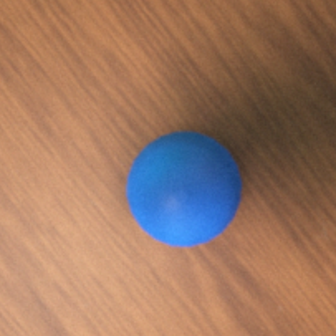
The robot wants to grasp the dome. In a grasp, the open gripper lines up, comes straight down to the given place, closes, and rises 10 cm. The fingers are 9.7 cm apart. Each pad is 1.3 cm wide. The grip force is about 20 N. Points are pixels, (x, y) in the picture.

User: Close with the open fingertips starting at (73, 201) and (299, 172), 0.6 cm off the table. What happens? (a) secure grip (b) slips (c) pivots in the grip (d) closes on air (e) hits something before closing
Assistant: a
